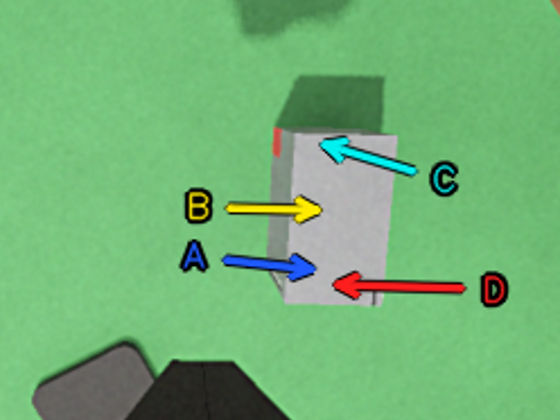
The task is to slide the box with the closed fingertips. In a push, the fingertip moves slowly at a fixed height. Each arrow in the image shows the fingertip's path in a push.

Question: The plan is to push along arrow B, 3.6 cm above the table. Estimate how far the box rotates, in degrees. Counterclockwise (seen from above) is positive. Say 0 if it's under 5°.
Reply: 0
